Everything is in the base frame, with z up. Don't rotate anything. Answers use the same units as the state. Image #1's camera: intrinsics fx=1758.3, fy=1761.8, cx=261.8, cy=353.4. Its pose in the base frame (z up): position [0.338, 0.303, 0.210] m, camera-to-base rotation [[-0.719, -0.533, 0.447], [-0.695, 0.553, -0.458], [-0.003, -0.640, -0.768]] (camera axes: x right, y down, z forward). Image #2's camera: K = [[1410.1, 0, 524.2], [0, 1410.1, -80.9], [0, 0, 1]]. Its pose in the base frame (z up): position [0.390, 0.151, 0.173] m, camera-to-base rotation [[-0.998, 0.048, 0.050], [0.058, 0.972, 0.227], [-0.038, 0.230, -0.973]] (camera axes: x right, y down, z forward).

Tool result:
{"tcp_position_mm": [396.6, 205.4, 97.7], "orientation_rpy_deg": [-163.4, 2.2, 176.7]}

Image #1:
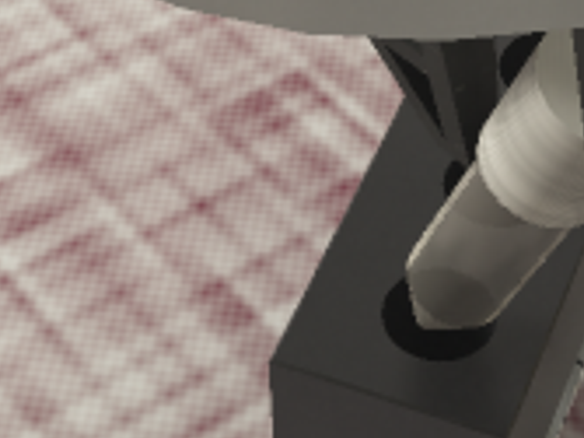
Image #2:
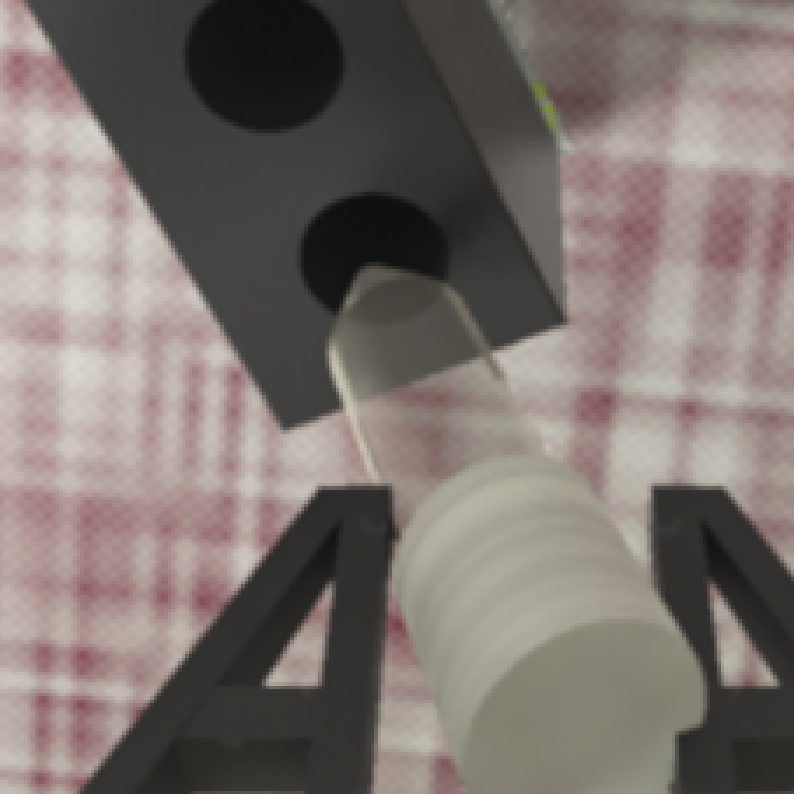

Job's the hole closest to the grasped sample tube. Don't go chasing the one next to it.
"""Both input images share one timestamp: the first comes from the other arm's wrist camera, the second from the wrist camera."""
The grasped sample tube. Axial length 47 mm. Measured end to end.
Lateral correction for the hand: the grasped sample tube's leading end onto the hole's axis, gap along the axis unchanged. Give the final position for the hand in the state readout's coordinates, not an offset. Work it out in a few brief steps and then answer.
Now at [396.6, 205.4, 97.7]
Move by [-0.3, -1.5, 0.1]
x: 396.6 - 0.3 = 396.3
y: 205.4 - 1.5 = 203.9
z: 97.7 + 0.1 = 97.8
So: [396.3, 203.9, 97.8]

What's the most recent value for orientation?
[-163.4, 2.2, 176.7]

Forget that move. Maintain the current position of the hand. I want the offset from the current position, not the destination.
[0.0, 0.0, 0.0]
